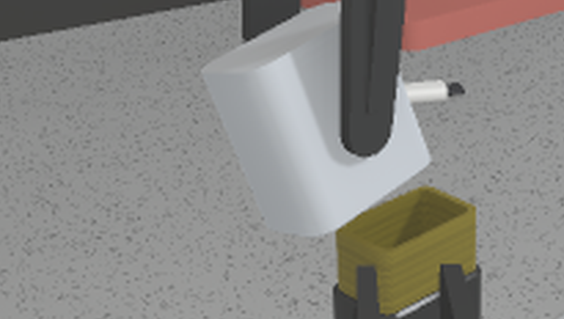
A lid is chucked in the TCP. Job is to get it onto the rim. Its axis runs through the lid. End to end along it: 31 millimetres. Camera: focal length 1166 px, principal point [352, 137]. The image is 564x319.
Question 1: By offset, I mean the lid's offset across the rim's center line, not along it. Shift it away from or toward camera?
Away
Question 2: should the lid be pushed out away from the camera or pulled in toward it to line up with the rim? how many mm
pushed out away from the camera, 3.7 mm
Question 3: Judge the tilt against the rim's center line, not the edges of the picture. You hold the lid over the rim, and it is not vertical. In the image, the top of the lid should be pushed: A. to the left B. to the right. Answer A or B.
B
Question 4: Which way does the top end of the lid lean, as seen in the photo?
Left
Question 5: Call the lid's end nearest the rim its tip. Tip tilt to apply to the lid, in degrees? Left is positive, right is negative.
+18.1°
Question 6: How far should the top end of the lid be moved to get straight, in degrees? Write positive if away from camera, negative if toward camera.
-4.6°
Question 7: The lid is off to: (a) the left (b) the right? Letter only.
a
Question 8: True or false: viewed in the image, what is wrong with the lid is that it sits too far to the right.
False
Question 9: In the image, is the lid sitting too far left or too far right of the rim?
Left
